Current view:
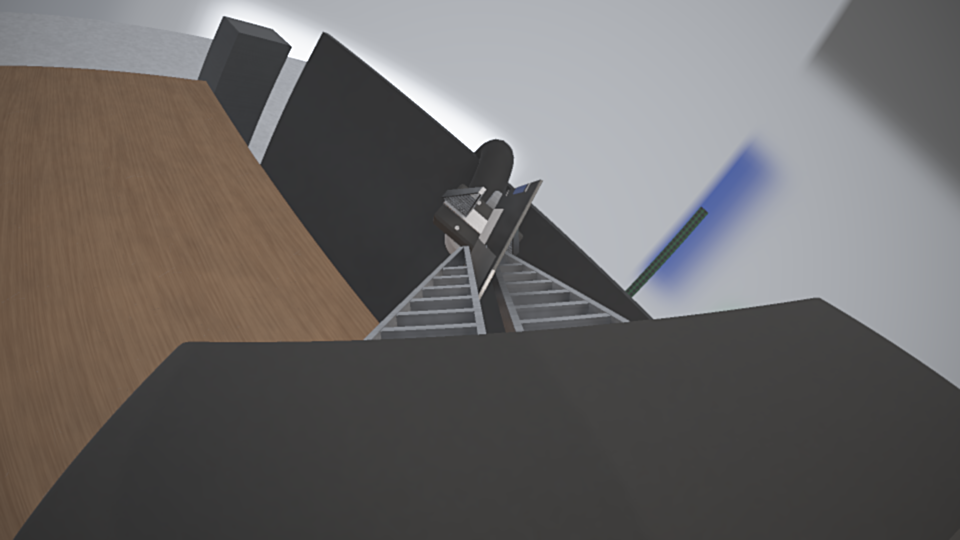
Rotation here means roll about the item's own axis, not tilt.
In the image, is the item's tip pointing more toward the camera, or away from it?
away
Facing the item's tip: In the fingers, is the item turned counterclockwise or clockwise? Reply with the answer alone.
counterclockwise
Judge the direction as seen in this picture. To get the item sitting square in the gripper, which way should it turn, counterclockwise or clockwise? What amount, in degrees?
31° counterclockwise
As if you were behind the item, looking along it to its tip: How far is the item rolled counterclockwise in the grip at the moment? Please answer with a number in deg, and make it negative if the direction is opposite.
-31
